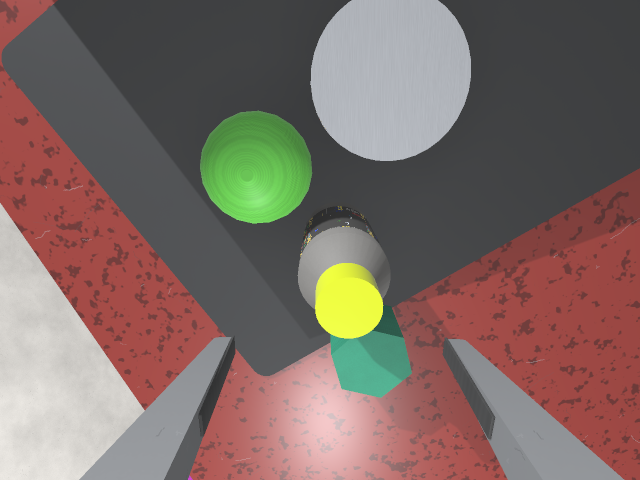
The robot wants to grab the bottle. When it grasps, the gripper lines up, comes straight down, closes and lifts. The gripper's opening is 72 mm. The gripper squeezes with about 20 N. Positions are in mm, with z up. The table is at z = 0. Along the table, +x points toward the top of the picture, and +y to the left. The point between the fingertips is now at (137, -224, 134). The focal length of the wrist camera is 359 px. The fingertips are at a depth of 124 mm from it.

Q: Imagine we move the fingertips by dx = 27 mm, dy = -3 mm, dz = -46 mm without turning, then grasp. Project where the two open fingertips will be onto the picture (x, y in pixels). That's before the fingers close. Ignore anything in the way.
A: (260, 232) and (421, 233)

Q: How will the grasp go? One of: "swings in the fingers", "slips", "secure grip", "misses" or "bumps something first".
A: misses
